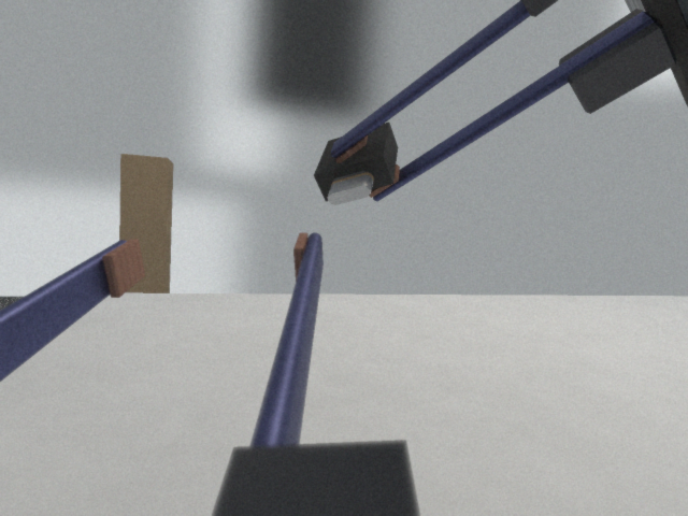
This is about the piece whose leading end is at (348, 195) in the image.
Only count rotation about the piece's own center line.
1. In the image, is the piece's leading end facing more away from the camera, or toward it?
Toward
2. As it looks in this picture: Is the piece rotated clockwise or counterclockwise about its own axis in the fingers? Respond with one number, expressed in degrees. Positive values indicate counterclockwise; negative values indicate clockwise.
-20
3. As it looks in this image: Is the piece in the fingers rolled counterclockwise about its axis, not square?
No
